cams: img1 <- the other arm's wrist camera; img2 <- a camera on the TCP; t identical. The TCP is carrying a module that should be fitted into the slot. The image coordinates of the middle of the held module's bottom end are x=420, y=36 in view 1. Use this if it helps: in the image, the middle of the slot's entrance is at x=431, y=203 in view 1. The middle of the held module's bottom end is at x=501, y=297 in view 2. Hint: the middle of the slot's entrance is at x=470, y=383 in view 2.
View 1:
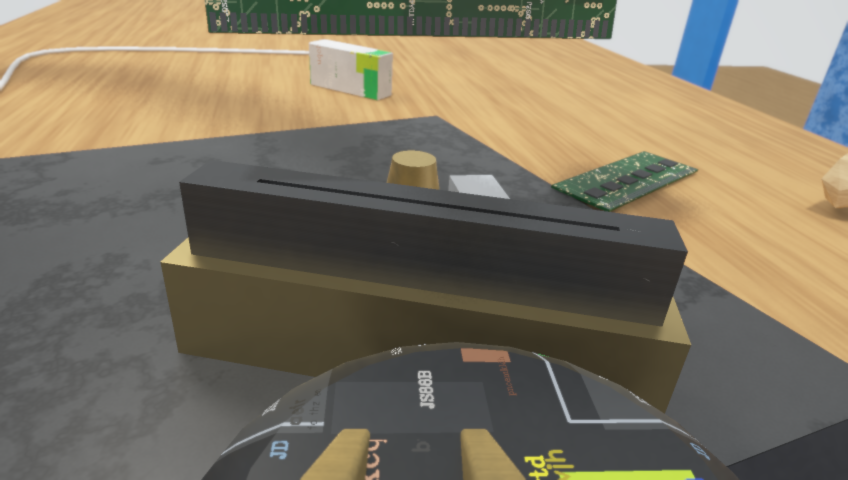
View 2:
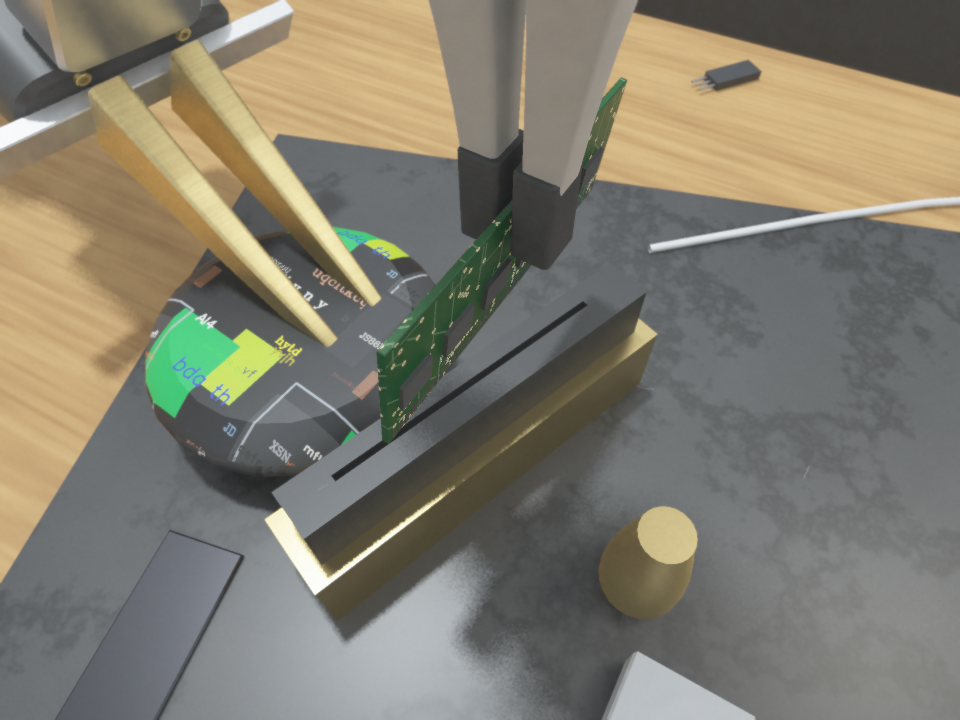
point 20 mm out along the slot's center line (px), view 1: x=437, y=122
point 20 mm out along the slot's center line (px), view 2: x=468, y=340
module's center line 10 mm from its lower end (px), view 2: x=507, y=269
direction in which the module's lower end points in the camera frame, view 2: [-0.11, 0.52, 0.85]
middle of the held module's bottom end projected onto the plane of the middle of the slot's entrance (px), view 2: x=499, y=383
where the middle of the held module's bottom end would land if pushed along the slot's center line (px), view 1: x=411, y=191
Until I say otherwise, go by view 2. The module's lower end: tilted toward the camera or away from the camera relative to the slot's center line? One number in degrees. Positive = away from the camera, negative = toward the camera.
+2.3
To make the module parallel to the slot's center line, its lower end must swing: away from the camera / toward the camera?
toward
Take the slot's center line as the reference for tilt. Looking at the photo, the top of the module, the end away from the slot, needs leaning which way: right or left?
left
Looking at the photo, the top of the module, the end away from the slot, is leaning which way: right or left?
right
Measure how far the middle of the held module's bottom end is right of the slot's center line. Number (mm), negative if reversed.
+8.0
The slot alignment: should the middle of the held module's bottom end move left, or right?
left
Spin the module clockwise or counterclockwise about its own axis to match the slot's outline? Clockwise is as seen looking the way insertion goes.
clockwise
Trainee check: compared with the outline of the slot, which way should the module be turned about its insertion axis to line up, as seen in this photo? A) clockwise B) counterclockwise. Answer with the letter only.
A
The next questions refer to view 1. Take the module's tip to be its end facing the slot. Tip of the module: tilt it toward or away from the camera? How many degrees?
Away, 6.1°
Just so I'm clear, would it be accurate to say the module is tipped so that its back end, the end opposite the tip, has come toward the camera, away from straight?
No
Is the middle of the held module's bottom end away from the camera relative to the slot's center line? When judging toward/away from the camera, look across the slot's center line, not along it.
yes
